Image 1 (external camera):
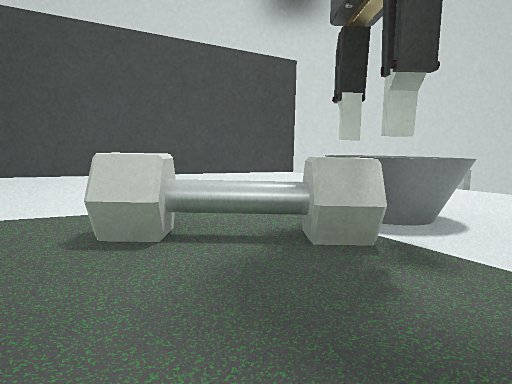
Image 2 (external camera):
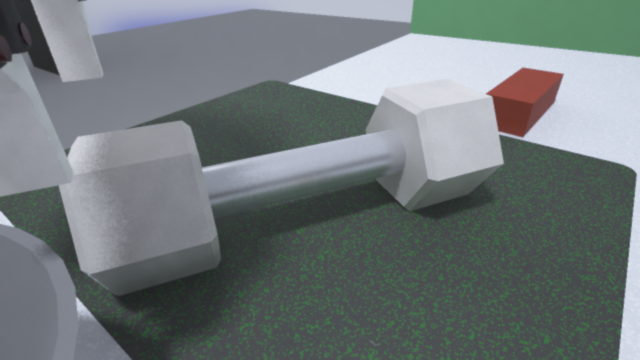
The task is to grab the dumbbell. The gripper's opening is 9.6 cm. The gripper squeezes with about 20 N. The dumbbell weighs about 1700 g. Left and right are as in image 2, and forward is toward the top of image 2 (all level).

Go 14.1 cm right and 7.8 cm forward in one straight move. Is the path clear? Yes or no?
Yes
